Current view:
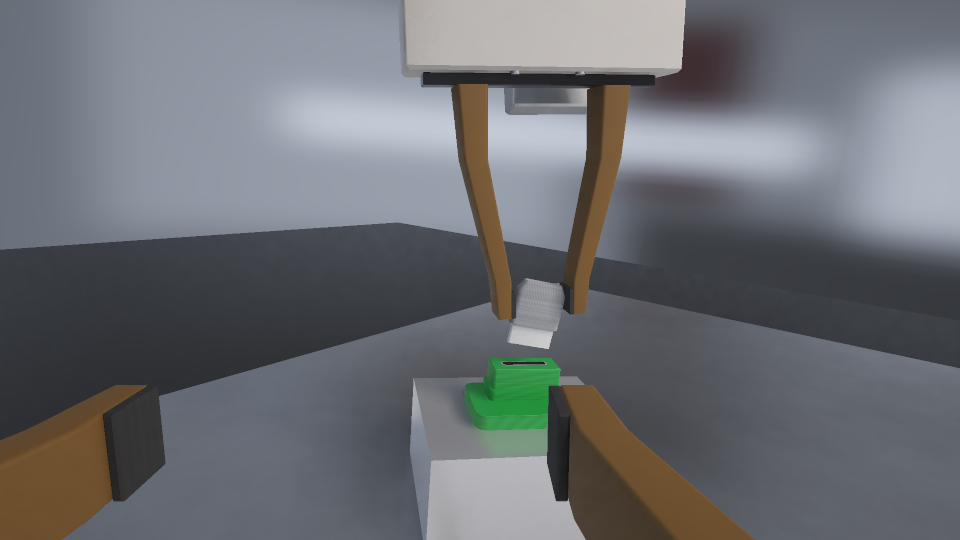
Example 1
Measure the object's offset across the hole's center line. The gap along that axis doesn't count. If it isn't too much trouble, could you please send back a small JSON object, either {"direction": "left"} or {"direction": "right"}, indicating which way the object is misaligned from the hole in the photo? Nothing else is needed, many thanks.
{"direction": "right"}
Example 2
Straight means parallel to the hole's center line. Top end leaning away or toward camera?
away
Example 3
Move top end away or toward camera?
toward
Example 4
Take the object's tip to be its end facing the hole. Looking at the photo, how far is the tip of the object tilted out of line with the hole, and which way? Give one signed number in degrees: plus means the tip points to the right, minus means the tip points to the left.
-8.4°
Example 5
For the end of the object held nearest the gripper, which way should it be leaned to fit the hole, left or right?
left
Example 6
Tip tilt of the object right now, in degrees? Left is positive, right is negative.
+8.4°
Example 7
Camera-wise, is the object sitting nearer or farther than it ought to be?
nearer
